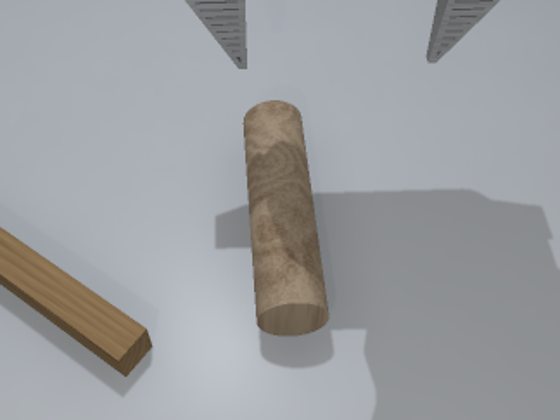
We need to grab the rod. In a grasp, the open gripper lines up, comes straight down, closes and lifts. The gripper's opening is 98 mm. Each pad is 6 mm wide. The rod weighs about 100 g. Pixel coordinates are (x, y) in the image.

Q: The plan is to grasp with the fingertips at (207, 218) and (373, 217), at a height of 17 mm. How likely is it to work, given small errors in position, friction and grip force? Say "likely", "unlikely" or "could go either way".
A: likely
